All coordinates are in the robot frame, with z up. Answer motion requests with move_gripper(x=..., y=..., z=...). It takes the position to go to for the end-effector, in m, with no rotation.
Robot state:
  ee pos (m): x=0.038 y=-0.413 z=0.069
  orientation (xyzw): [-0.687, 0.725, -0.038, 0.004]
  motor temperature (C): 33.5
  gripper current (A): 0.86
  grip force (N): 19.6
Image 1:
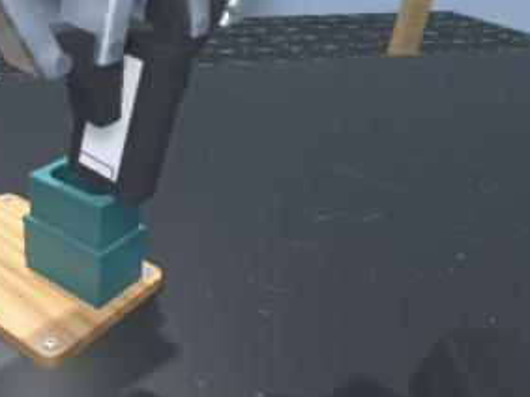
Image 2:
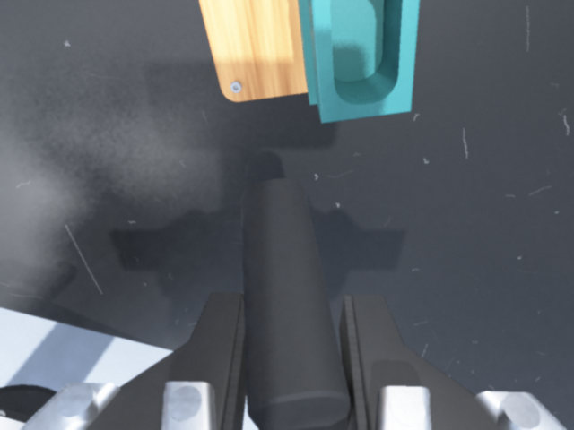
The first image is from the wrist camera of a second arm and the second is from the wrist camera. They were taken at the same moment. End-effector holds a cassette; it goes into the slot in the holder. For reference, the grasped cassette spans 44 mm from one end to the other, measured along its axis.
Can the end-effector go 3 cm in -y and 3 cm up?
move_gripper(x=0.038, y=-0.443, z=0.099)
